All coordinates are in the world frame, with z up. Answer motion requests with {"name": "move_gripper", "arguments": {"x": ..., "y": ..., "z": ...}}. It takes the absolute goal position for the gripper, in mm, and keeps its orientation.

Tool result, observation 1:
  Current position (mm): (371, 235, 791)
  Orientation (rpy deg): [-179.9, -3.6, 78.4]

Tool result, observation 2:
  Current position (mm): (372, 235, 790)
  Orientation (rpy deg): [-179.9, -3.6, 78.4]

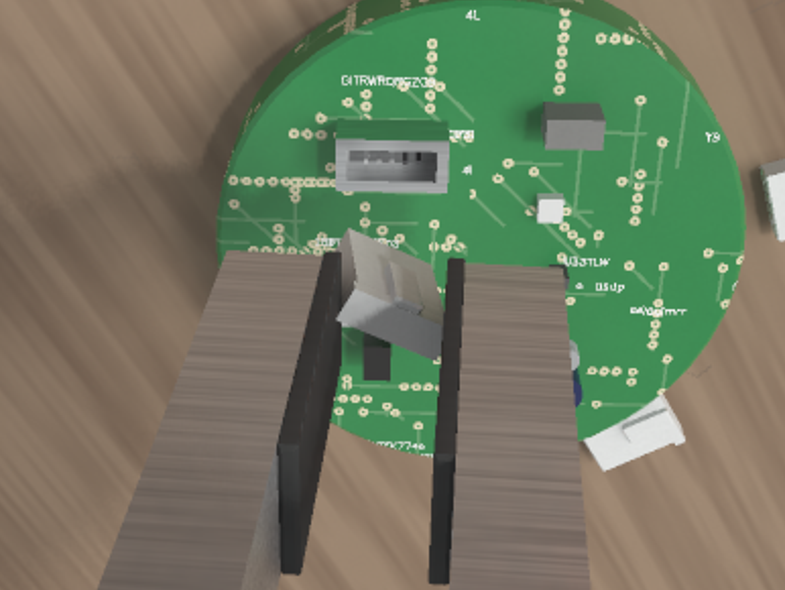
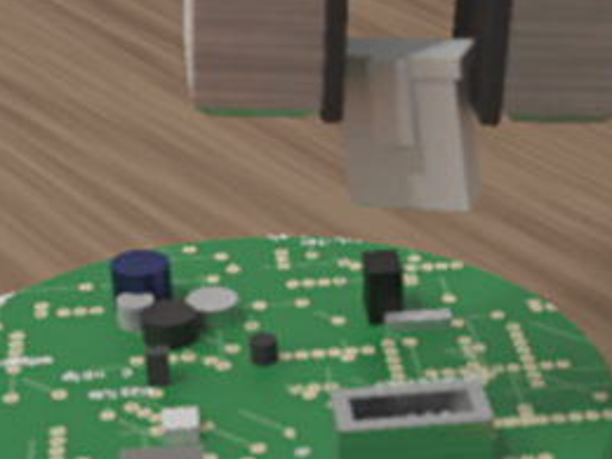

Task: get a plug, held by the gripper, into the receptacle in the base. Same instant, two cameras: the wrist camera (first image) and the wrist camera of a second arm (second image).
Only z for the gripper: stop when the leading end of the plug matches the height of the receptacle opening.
{"name": "move_gripper", "arguments": {"x": 372, "y": 235, "z": 767}}
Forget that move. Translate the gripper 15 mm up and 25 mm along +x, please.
{"name": "move_gripper", "arguments": {"x": 397, "y": 235, "z": 805}}
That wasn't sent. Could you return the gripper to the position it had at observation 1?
{"name": "move_gripper", "arguments": {"x": 371, "y": 235, "z": 791}}
